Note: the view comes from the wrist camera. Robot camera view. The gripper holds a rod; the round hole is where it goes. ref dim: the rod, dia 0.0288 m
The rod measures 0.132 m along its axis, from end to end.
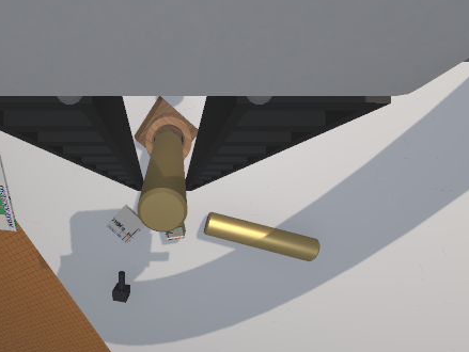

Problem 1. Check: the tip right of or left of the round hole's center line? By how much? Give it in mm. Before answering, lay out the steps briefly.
Tip at (168, 146), round hole at (168, 142)
Gap along the axis ≈ 2.5 mm
Pushed straight in, it lands at (167, 146)
Its miss has a component of 0.6 px left
Scale that way ≈ 1.0 px/mm
Offset = 0.6 / 1.0 = 0.6 mm
So: Left, 0.6 mm
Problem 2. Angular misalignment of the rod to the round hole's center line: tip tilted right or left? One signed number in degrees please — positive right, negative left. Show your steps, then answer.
Tip at (168, 146)
50 mm back along its center line: (166, 163)
If it were straight, that would be at (168, 159)
The difference has a component of 2.2 px left
At about 1.21 px/mm, that's 2.2 / 1.21 = 1.8 mm
Its tail end leans asin(1.8 / 50) = 2° that way, so its tip points right
So: 2
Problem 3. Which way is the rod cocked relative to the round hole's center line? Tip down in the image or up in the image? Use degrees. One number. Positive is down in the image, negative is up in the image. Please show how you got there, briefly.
Tip at (168, 146)
50 mm back along its center line: (166, 163)
If it were straight, that would be at (168, 159)
The difference has a component of 4.3 px down in the image
At about 1.23 px/mm, that's 4.3 / 1.23 = 3.5 mm
Its tail end leans asin(3.5 / 50) = 4° that way, so its tip points up in the image
So: -4
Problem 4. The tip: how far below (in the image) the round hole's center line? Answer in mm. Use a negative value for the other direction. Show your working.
Tip at (168, 146), round hole at (168, 142)
Gap along the axis ≈ 2.5 mm
Pushed straight in, it lands at (167, 146)
Its miss has a component of 3.6 px down in the image
Scale that way ≈ 1.06 px/mm
Offset = 3.6 / 1.06 = 3.4 mm
So: 3.4
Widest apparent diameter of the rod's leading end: 26 px
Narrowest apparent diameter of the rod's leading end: 25 px
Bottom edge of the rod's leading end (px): (167, 159)
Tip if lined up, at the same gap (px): (168, 143)
